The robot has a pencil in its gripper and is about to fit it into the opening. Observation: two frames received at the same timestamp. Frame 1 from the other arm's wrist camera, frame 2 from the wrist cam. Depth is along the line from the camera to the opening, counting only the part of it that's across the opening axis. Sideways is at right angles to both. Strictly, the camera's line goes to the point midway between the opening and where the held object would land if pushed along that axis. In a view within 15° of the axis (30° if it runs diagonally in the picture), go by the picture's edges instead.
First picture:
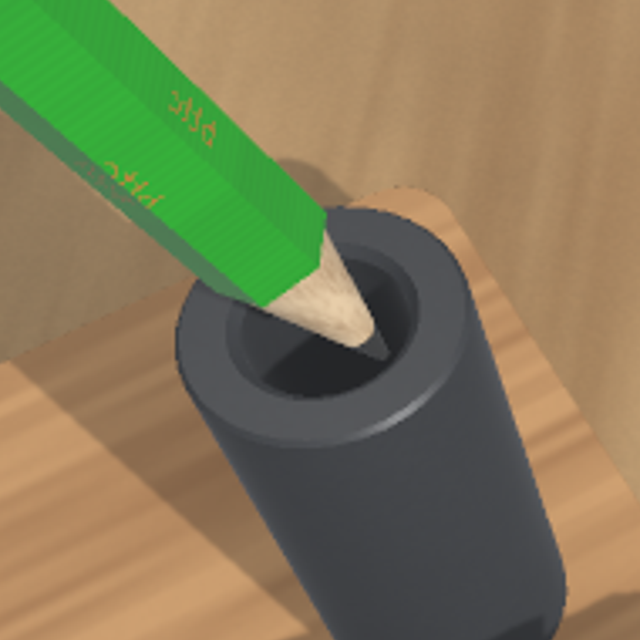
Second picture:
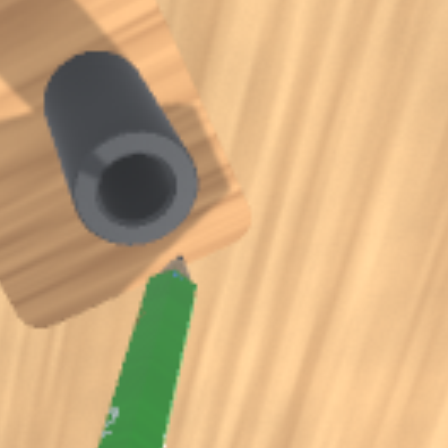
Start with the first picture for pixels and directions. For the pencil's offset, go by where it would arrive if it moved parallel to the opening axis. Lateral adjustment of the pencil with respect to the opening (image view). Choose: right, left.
Left
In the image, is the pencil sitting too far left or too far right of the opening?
Right
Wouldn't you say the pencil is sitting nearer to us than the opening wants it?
Yes
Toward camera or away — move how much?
10.2 mm away from the camera.
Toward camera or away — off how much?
10.2 mm toward the camera.
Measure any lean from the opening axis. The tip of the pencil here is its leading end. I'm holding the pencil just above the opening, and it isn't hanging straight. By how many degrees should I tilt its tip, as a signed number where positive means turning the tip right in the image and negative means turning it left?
-17°
